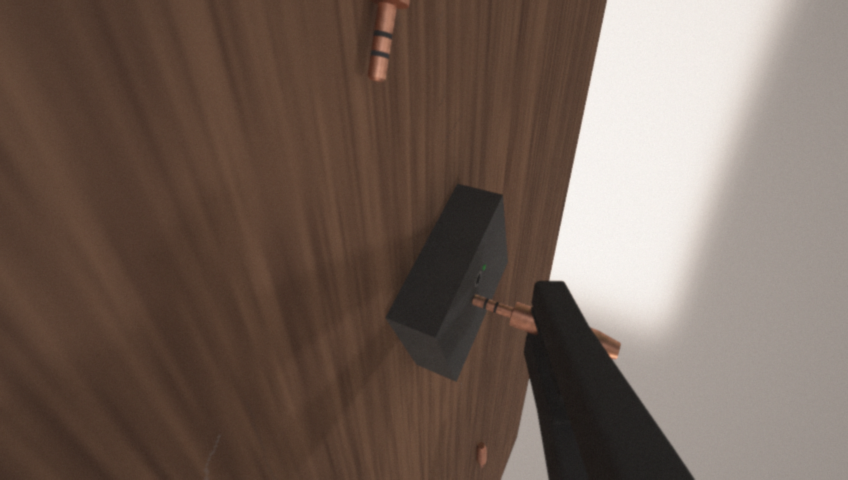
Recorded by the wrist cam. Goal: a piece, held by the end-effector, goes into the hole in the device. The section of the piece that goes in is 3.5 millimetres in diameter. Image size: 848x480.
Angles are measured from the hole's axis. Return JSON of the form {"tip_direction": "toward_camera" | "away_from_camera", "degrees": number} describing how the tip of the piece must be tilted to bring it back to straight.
{"tip_direction": "away_from_camera", "degrees": 3}
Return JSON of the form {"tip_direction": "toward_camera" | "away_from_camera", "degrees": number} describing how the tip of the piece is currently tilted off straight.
{"tip_direction": "toward_camera", "degrees": 3}
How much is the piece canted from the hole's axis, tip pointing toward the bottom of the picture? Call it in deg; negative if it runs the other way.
-1
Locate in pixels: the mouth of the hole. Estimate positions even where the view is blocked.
(478, 278)
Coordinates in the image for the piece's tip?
(472, 299)
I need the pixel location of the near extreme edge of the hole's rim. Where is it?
(476, 278)
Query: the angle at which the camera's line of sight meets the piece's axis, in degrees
79
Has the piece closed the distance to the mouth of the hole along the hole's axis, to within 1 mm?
Yes
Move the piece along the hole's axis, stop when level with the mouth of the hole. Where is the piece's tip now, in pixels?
(472, 298)
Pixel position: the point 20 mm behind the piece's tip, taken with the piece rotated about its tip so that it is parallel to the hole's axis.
(531, 319)
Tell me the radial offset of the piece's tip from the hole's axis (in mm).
6.9
